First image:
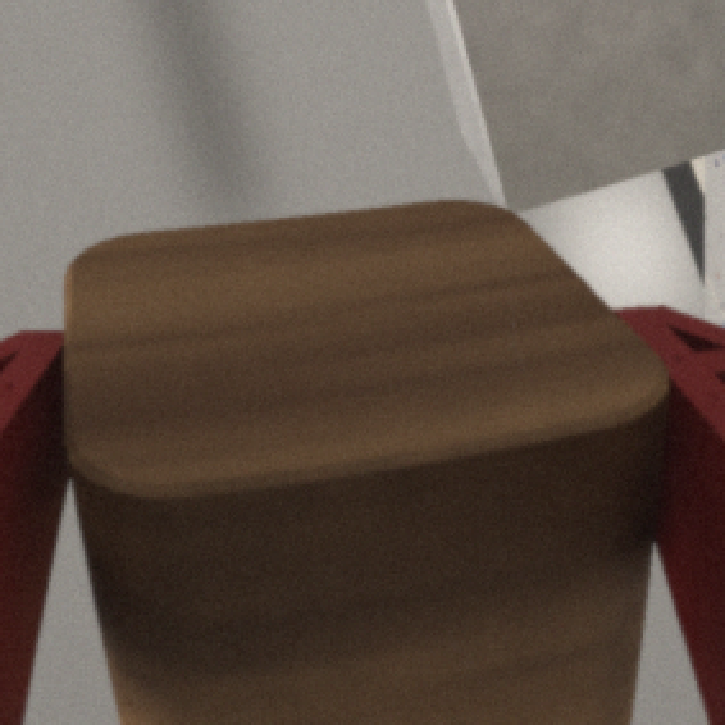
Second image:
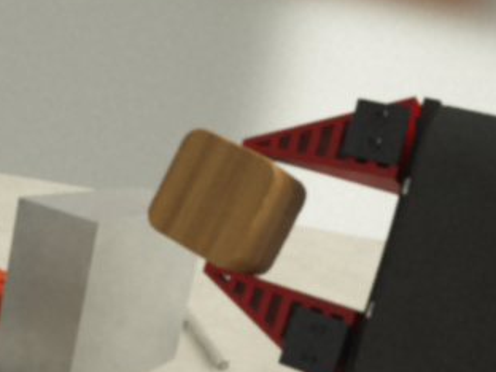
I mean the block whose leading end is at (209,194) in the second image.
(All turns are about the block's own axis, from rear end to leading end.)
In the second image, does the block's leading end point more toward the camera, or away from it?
Toward
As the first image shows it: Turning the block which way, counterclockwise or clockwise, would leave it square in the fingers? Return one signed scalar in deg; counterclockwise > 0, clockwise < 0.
-11
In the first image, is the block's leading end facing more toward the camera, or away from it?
Away
